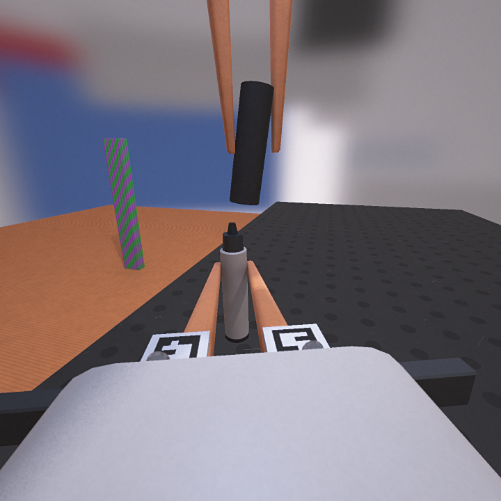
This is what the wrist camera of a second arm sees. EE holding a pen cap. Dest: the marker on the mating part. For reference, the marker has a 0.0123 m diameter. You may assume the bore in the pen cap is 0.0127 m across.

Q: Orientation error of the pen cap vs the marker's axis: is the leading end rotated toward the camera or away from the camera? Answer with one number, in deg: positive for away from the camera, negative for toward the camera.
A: -2
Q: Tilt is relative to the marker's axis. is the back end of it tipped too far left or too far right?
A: right
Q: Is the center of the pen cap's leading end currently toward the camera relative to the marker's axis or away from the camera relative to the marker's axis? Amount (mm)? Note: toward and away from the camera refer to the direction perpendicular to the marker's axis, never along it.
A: Unclear from this view: probably between 8 mm toward and 2 mm away. A closer look or another angle would help.
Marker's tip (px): (232, 223)
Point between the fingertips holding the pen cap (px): (253, 153)
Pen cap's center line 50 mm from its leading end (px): (256, 96)
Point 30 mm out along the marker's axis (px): (229, 165)
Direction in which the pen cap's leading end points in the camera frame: [-0.12, 0.95, 0.30]
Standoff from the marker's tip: 11 mm
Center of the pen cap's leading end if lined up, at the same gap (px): (231, 202)
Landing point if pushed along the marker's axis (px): (244, 223)
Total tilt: 8°
